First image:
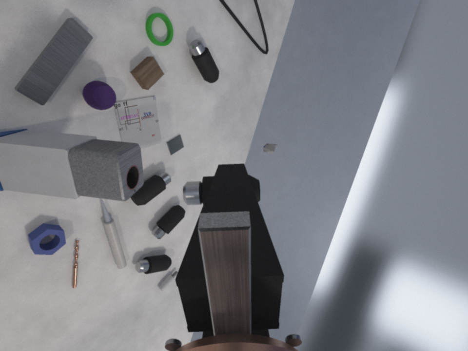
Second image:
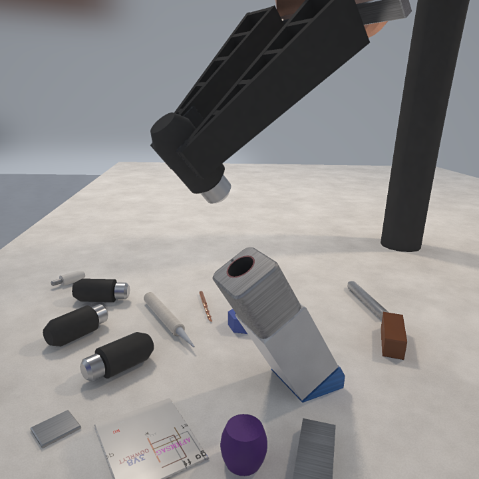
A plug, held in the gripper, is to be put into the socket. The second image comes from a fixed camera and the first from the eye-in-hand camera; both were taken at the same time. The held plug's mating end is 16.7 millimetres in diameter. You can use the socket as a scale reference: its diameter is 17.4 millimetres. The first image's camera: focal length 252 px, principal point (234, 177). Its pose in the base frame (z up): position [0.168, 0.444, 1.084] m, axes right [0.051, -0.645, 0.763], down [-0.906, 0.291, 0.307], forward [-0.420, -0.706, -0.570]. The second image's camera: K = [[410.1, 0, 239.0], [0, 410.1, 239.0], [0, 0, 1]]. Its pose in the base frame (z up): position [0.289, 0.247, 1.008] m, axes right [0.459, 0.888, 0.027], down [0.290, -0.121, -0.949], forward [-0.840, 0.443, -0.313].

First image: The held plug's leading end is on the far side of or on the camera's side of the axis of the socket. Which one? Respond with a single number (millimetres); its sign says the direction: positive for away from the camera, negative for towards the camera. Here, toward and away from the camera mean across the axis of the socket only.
-10.3
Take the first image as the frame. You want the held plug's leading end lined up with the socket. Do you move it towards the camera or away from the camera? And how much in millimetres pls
away, 10.3 mm
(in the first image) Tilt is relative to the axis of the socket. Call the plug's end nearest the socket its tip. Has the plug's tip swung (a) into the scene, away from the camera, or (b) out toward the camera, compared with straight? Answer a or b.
b
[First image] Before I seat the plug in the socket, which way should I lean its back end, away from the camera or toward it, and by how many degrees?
Toward the camera, by 6 degrees.
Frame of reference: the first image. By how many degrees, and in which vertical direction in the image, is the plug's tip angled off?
9° down
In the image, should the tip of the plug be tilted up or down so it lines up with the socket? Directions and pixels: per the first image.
up
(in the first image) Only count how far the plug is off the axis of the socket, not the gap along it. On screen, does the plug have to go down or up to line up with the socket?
Up
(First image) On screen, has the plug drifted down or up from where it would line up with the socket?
Down
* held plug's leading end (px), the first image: (184, 193)
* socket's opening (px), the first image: (132, 177)
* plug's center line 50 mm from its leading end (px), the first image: (255, 190)
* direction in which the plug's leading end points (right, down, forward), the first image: [-1.00, 0.04, 0.00]
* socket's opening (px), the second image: (240, 266)
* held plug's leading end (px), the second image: (221, 195)
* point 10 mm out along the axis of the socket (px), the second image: (233, 254)
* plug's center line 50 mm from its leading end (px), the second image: (166, 127)
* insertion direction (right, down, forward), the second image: [0.44, 0.74, 0.50]
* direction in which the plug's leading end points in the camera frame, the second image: [0.52, 0.61, 0.60]
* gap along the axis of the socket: 45.4 mm
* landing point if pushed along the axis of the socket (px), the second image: (254, 253)
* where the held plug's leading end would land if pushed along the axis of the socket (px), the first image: (124, 186)
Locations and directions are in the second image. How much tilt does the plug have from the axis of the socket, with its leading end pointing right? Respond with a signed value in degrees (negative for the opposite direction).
8
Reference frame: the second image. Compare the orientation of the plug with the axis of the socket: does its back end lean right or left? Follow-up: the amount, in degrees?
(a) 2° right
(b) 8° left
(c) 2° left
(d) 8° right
b
